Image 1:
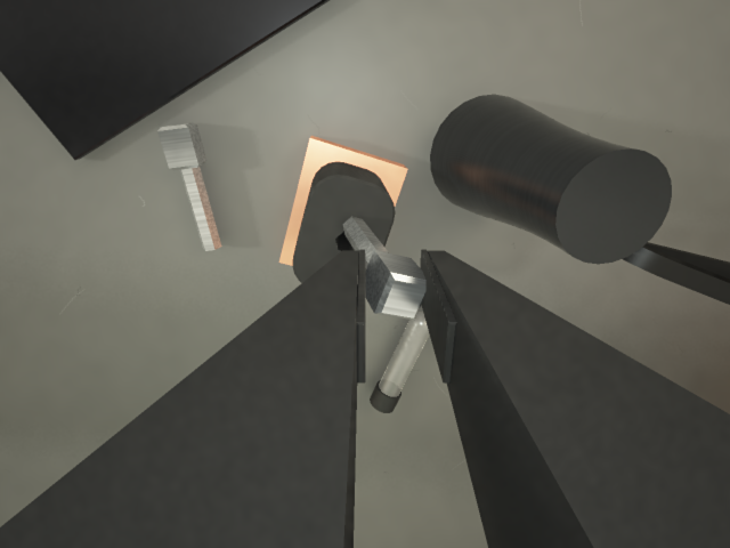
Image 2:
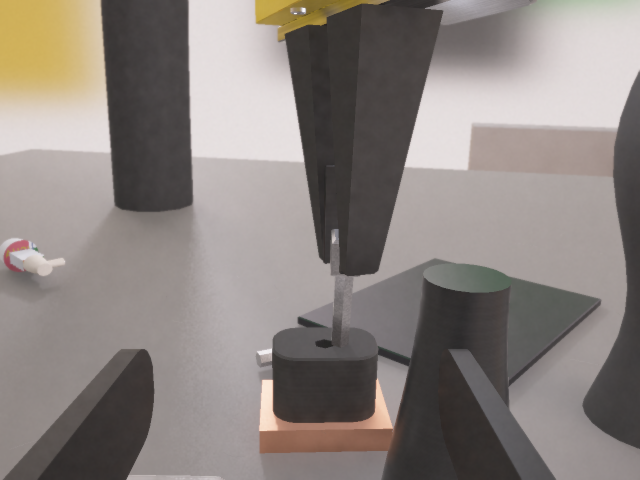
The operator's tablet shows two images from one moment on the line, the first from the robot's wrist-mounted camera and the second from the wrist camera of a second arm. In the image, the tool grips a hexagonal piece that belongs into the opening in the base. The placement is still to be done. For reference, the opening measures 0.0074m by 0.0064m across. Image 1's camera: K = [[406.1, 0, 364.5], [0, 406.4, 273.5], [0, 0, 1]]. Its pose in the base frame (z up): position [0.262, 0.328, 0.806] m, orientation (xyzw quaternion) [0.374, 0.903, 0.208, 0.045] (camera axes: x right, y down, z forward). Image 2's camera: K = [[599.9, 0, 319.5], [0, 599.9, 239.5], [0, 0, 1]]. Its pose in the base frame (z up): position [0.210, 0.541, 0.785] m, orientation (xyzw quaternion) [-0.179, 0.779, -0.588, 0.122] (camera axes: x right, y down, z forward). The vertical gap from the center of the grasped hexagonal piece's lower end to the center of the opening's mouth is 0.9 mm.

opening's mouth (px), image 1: [347, 242]
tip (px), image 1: [353, 227]
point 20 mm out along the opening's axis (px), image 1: [349, 268]
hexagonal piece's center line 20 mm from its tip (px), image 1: [372, 254]
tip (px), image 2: [339, 341]
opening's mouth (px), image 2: [324, 343]
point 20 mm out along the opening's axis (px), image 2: [325, 291]
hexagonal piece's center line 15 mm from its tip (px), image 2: [342, 307]
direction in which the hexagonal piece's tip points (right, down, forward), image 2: [-0.04, 0.88, 0.47]
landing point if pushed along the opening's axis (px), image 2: [339, 343]
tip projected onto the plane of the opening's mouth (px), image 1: [353, 226]

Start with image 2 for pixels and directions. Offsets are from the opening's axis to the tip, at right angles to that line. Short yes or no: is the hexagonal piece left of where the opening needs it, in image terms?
No

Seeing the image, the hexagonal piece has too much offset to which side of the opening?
The right

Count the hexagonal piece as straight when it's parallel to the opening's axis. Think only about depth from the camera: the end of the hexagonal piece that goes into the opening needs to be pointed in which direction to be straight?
Toward the camera

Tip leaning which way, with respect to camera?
Away from the camera.

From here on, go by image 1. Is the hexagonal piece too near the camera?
Yes
